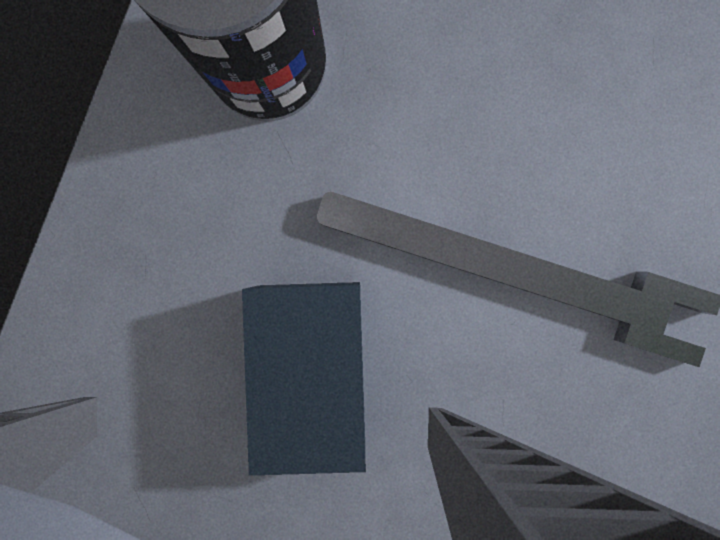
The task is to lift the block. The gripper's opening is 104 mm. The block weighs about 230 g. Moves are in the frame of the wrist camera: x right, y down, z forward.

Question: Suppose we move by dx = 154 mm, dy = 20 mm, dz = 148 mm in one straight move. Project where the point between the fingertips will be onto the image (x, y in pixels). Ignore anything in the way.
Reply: (552, 375)

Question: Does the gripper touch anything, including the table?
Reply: Yes.

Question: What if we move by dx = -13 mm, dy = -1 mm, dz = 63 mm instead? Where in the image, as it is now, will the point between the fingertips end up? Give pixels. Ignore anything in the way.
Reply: (263, 372)

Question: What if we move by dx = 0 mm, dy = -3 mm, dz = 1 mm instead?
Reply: (263, 412)

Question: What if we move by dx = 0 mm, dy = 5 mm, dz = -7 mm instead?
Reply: (257, 447)

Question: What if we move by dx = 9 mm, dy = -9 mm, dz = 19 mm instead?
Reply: (298, 377)
